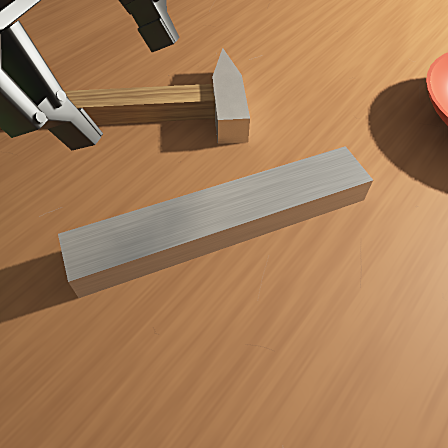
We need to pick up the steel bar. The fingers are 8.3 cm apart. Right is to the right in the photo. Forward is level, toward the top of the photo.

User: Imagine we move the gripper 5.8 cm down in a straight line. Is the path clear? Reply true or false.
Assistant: true
